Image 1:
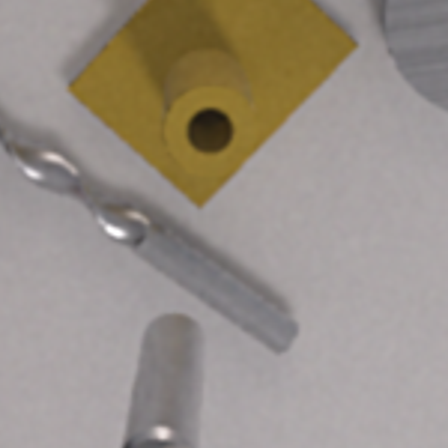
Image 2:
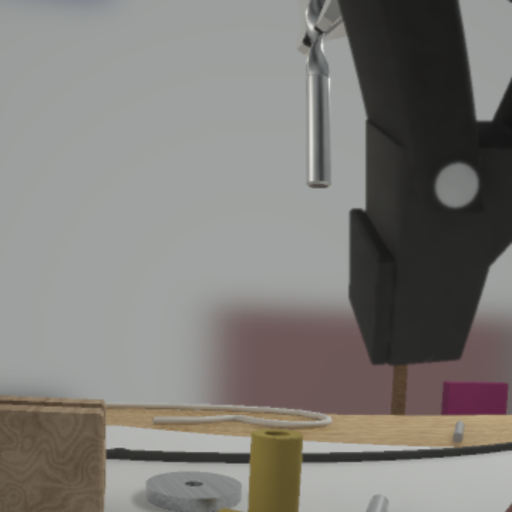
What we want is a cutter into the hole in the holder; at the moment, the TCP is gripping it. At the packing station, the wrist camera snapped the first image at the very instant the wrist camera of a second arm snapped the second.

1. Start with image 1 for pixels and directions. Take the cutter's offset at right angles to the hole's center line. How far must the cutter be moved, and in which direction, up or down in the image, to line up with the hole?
9 mm up
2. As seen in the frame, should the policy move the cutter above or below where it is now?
Above
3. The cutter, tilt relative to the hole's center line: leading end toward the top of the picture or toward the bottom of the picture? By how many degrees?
Down, 2°
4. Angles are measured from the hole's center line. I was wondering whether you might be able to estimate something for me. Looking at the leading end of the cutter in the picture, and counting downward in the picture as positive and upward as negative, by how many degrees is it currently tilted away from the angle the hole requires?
+2°
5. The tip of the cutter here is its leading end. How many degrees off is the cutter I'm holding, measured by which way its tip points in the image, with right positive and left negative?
2°
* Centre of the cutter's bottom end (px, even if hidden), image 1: (174, 341)
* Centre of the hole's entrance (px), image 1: (210, 131)
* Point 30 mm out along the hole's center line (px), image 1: (213, 174)
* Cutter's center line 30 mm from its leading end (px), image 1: (162, 433)
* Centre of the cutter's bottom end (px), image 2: (318, 186)
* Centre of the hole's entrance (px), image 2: (277, 433)
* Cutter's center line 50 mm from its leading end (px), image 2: (317, 50)
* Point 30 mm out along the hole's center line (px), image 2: (281, 339)
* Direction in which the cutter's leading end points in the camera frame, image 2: [-0.02, 1.00, 0.06]
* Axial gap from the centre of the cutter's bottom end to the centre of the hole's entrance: 80 mm
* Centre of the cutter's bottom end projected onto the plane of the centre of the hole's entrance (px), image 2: (308, 436)
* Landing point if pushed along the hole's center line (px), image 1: (176, 177)
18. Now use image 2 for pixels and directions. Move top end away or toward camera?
away
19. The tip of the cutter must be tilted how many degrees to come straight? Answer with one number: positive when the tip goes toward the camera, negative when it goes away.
+3°
